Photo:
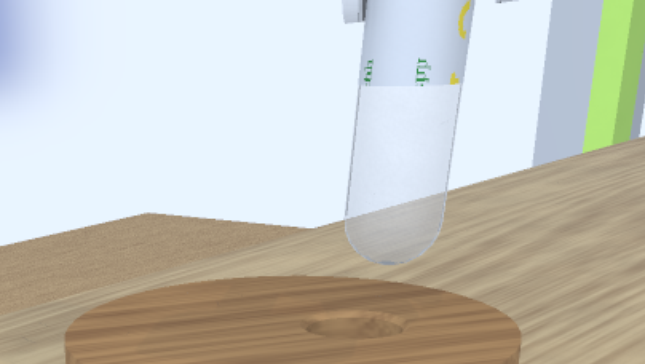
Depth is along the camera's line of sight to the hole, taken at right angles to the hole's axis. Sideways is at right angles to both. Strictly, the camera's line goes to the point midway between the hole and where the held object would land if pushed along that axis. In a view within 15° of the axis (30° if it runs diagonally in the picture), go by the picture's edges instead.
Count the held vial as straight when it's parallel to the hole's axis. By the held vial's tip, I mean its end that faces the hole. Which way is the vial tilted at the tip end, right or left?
Left

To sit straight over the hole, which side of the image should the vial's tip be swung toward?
Right

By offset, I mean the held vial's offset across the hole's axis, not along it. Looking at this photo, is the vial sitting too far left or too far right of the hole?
It's sitting too far right.
